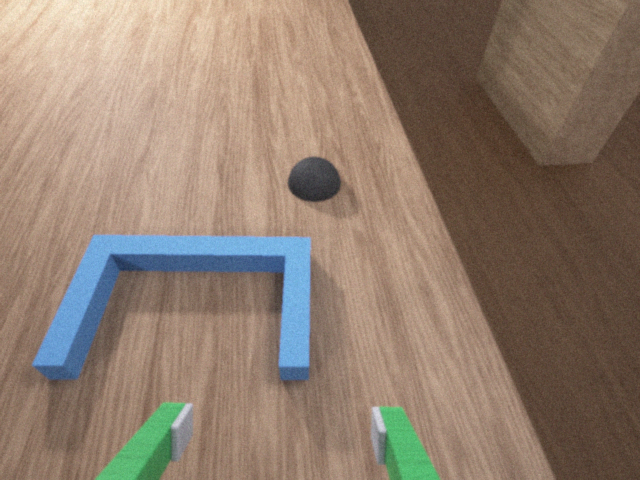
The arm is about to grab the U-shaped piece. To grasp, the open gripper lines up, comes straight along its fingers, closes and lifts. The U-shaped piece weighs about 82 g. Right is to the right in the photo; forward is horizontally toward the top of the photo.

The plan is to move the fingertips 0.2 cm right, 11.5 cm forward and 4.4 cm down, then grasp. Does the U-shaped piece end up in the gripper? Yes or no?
No
